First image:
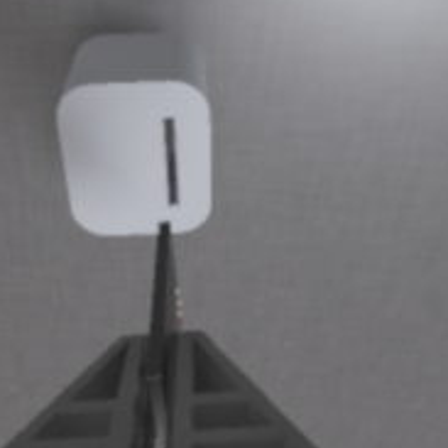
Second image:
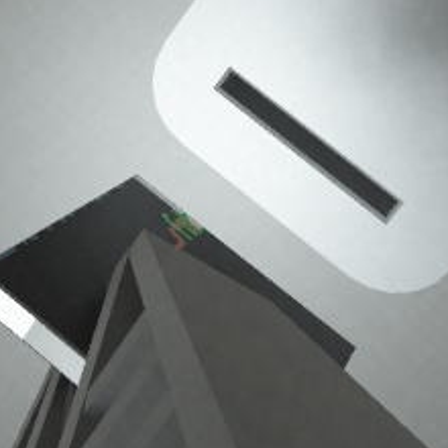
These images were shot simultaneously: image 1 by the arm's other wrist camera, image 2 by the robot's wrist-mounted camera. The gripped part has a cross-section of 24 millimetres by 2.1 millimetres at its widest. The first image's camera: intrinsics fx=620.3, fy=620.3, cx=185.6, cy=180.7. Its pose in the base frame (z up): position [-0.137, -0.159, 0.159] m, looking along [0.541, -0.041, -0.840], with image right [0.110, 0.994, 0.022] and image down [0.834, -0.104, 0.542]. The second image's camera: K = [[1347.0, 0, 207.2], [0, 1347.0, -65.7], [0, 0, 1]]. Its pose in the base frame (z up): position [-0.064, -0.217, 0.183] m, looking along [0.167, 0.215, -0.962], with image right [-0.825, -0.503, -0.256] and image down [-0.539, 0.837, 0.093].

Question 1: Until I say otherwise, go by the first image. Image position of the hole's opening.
(171, 164)
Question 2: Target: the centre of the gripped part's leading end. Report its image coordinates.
(170, 270)
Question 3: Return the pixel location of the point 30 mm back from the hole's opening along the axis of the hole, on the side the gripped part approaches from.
(171, 242)
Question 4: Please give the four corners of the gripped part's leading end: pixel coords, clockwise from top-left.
(158, 220), (170, 219), (181, 314), (170, 314)
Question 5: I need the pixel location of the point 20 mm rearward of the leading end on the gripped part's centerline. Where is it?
(165, 360)
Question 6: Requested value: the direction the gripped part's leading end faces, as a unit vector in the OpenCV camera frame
[0.02, -0.59, 0.80]
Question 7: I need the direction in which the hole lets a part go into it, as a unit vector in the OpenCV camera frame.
[-0.02, -0.54, 0.84]
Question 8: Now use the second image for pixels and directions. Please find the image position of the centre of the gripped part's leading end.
(237, 267)
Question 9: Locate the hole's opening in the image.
(307, 144)
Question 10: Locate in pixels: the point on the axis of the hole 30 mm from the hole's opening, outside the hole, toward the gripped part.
(248, 221)
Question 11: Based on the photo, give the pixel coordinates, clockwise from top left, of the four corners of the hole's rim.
(230, 71), (398, 202), (385, 219), (218, 88)
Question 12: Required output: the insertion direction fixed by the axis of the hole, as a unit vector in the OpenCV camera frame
[0.26, -0.09, 0.96]
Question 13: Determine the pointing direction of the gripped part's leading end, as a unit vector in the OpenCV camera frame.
[0.28, -0.02, 0.96]
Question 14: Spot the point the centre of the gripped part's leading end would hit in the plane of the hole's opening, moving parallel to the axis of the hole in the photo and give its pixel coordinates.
(319, 152)
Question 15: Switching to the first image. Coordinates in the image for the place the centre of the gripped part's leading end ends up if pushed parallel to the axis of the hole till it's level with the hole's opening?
(170, 158)
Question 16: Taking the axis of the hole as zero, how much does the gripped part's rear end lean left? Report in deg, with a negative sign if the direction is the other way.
+2.2
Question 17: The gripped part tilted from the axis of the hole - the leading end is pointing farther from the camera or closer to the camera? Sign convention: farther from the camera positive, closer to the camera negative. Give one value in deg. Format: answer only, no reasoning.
-3.7
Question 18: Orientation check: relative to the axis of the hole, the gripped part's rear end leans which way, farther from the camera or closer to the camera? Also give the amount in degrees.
3.7° farther
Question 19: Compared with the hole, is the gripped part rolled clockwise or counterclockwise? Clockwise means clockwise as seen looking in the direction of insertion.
counterclockwise
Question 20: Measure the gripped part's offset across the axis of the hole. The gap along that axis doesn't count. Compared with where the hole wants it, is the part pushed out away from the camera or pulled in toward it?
Pulled in
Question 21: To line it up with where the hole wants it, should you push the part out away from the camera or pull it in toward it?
Push out
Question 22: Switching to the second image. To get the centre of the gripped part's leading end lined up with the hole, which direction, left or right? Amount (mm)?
1 mm left
